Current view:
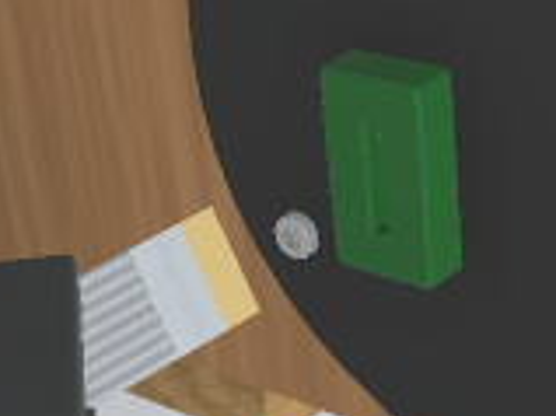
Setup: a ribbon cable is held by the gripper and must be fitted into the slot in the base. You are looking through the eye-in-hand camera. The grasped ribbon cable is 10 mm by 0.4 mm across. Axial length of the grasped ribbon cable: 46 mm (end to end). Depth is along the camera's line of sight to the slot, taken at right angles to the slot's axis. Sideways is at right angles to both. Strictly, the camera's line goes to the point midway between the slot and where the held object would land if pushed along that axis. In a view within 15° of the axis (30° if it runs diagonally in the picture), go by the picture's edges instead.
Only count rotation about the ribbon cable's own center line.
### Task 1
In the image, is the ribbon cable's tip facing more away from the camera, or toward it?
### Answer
Away

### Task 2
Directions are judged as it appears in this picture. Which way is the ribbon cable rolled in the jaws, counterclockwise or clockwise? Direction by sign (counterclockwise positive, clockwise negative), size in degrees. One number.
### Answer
29
